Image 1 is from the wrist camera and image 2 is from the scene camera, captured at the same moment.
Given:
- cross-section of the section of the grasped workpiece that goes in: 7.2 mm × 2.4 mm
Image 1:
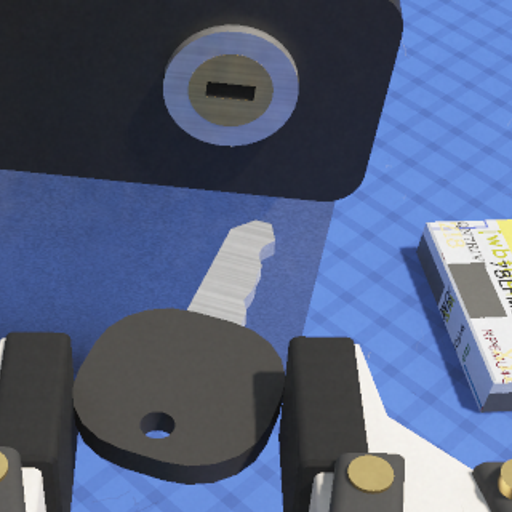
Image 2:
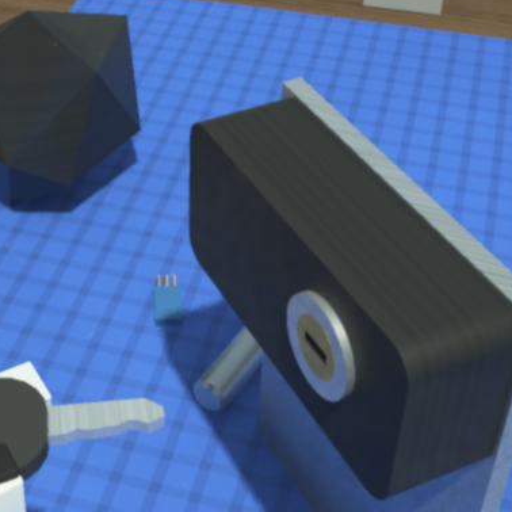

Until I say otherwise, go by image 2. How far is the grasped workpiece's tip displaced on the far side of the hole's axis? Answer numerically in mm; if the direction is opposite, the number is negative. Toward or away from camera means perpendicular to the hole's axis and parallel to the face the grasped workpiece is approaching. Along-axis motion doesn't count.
-4.5
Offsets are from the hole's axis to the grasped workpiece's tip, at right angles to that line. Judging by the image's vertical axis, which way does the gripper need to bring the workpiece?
Up
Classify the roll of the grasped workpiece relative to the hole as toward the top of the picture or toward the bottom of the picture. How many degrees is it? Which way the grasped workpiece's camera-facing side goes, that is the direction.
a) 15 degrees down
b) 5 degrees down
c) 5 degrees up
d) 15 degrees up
c
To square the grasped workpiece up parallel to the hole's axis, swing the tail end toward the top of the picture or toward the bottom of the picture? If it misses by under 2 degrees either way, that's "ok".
down
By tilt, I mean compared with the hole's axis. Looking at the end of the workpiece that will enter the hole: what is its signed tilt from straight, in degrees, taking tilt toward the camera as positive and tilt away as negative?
11°
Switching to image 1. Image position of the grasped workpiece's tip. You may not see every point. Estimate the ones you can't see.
(263, 228)
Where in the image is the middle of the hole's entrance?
(230, 91)
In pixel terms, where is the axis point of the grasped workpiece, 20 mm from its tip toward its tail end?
(213, 326)
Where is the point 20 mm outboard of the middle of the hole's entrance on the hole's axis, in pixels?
(227, 173)
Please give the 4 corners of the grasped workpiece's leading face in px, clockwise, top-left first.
(255, 220), (271, 223), (270, 237), (254, 233)
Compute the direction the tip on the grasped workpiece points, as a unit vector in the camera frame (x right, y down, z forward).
[0.36, -0.69, 0.63]
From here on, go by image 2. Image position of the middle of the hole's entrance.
(315, 347)
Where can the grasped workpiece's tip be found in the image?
(164, 416)
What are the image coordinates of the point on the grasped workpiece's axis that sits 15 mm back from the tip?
(77, 423)
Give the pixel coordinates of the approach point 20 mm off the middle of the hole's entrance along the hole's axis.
(220, 380)
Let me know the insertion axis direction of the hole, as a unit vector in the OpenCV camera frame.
[0.92, -0.26, 0.29]
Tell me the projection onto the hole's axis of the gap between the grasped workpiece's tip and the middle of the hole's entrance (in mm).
33.5
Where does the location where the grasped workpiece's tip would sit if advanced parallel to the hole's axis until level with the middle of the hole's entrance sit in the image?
(330, 357)
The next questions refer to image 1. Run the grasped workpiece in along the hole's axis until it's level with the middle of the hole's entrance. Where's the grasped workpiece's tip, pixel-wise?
(263, 83)
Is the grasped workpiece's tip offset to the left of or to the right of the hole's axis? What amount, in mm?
5.1 mm right
